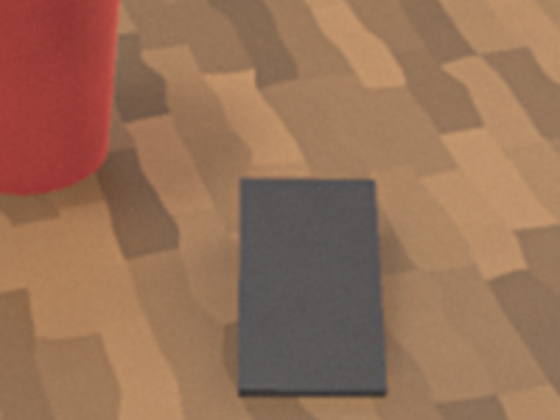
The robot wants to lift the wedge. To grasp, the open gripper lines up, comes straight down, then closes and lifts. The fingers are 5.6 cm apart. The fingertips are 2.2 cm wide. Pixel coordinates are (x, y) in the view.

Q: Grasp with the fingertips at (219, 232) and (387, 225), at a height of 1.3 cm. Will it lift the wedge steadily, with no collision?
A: Yes
